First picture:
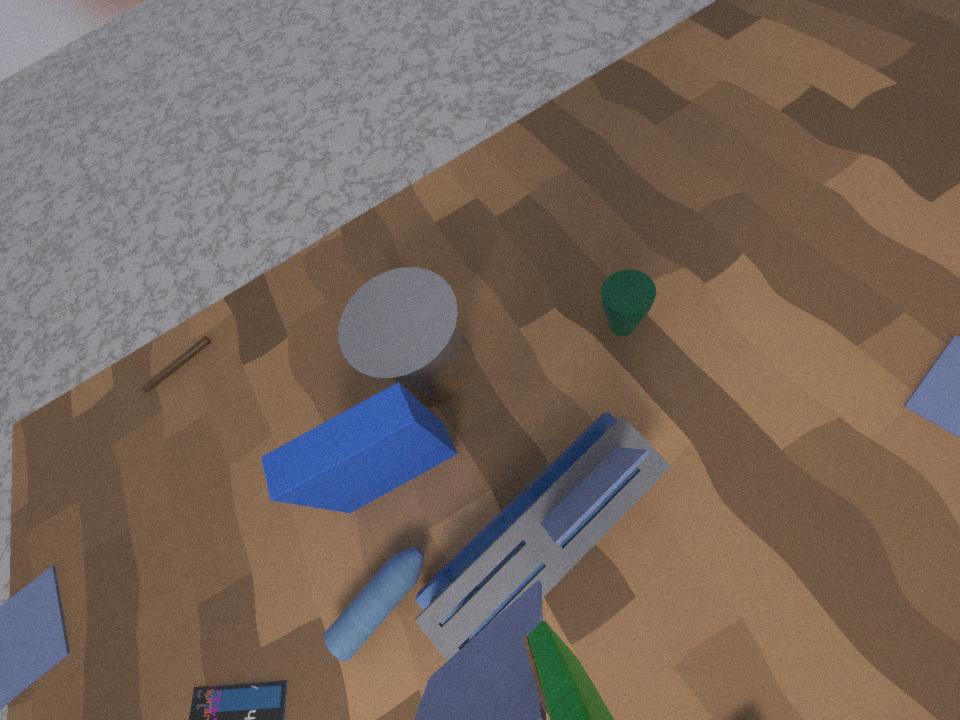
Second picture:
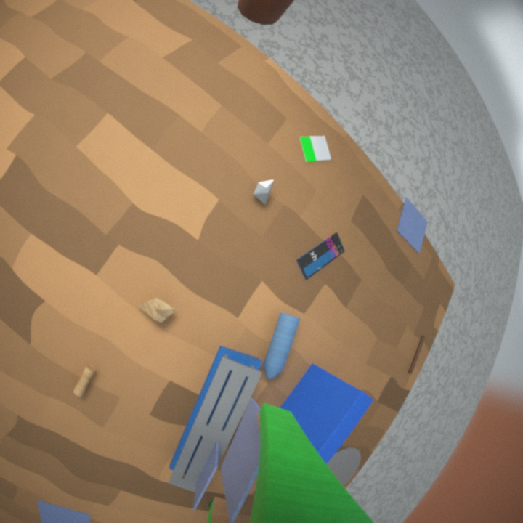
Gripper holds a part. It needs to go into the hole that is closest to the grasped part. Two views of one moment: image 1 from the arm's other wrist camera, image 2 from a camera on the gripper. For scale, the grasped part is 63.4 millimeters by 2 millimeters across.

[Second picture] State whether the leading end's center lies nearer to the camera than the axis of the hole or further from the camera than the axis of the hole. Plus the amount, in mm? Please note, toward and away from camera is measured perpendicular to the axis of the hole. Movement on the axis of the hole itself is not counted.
0.1 mm nearer
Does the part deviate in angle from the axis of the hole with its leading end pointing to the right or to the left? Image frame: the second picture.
left
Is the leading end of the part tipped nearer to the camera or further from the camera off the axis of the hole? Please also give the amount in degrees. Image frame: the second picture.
9.3° further
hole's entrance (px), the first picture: (483, 582)
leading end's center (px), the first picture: (485, 630)
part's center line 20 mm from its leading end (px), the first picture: (479, 661)
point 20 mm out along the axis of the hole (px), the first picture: (483, 596)
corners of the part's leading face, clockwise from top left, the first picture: (430, 675), (537, 580), (540, 584), (433, 679)
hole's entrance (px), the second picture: (234, 405)
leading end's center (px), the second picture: (236, 434)
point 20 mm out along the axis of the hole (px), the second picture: (235, 414)
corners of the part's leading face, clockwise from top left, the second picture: (250, 398), (252, 399), (223, 467), (221, 466)
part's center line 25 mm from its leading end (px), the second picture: (240, 446)
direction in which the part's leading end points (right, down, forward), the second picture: [-0.19, 0.26, 0.95]
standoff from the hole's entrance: 57.4 mm
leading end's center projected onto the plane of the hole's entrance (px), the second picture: (234, 405)
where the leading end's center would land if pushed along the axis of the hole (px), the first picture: (483, 583)
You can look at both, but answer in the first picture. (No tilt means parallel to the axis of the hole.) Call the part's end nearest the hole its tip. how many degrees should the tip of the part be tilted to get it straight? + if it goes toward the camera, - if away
-6.6°
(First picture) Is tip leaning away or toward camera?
toward
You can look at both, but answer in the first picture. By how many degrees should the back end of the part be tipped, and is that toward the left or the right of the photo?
7.9°, toward the right.
